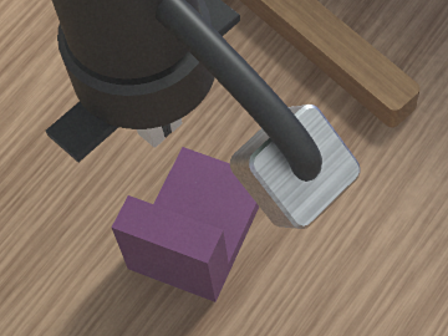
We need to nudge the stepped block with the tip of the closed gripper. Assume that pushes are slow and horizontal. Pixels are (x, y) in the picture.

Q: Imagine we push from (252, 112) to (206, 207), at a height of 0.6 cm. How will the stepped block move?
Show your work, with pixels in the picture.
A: In the picture, it goes mostly down.
The center of mass is at (186, 233). Projected to the push's height, it's at (188, 244).
The push's line passes through the center of mass.
Pushing down, through the center of mass, slides it with almost no turn.
Answer: It slides along with almost no turn.
